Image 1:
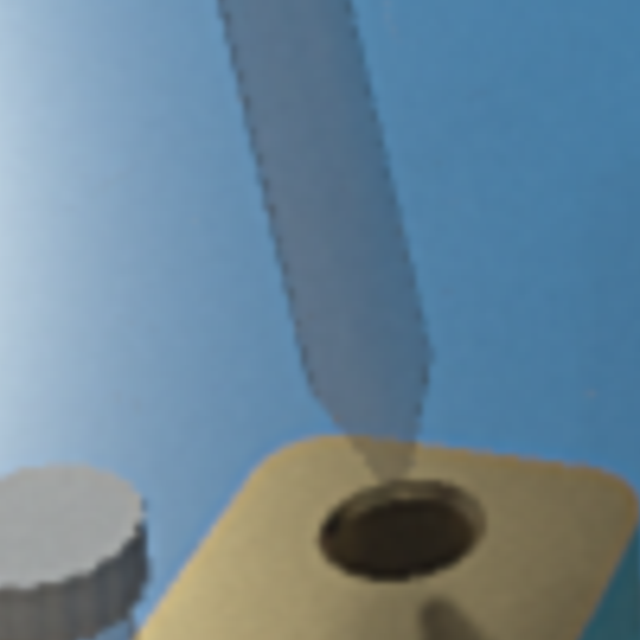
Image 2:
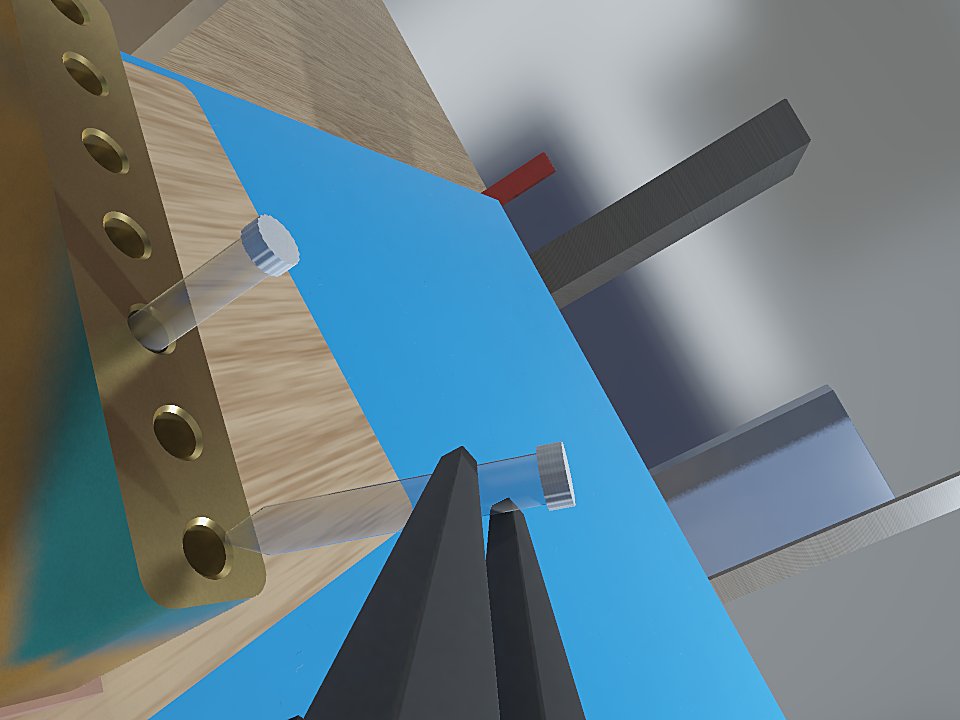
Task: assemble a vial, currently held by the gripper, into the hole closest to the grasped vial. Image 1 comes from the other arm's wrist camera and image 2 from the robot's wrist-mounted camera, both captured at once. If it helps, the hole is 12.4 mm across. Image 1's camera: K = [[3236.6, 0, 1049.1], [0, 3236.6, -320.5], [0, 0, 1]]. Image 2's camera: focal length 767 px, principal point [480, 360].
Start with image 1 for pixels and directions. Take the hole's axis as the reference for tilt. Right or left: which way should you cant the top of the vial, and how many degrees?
Right, 8 degrees
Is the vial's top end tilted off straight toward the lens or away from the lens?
Away from the lens, 18 degrees.
